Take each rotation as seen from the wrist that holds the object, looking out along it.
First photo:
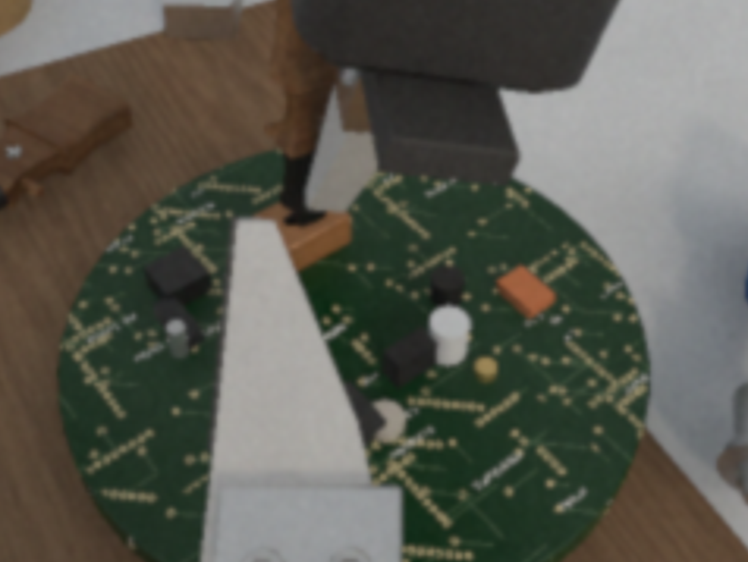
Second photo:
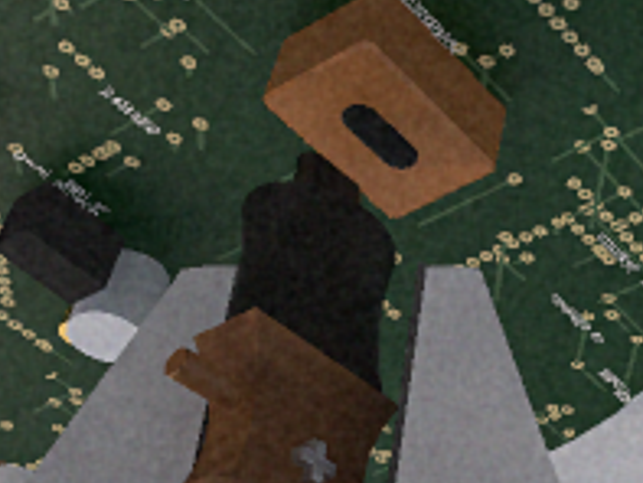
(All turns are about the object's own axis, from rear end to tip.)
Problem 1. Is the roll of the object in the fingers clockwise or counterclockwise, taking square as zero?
Counterclockwise
